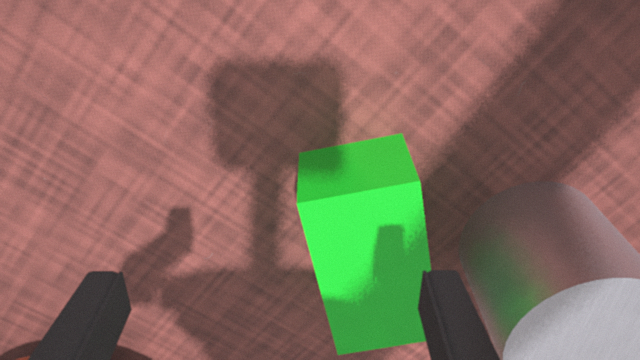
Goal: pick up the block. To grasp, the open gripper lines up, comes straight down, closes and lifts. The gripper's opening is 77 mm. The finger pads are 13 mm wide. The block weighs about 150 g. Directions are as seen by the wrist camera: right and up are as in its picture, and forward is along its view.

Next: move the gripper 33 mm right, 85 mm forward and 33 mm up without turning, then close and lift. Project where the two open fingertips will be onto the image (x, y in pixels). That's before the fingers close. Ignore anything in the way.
[279, 170] and [456, 170]

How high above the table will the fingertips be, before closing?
12 mm

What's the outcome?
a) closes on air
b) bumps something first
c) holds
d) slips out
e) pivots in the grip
c

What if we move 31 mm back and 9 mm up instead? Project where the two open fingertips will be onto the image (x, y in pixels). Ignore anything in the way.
[68, 279] and [450, 278]

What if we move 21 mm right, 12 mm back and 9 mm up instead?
[195, 266] and [516, 264]
